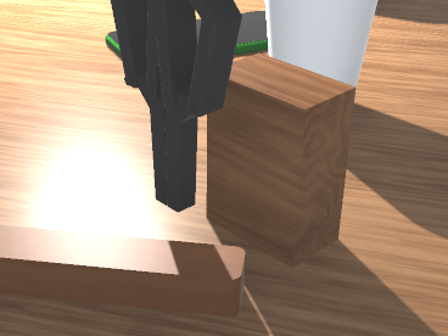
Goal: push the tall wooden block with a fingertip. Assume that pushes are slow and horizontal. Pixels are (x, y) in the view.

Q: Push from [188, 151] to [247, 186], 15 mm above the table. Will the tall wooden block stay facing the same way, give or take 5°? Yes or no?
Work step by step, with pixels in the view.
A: In the view, it goes mostly right.
The center of mass is at [275, 157]. Projected to the push's height, it's at [272, 201].
The push's line passes through the center of mass.
Pushing right, through the center of mass, slides it with almost no turn.
Answer: Yes
